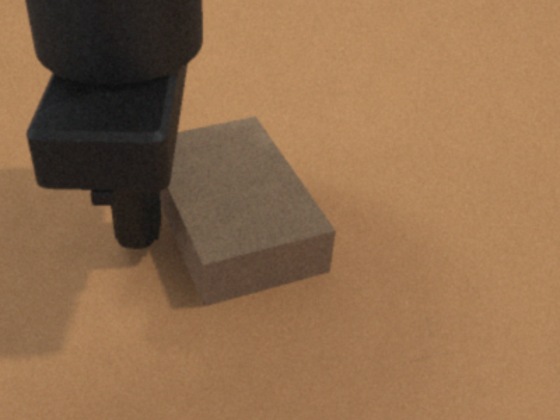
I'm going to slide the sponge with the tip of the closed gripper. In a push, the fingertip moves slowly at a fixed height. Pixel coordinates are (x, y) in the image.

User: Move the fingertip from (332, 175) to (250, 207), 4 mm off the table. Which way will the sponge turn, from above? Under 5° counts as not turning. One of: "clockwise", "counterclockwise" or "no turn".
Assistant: no turn
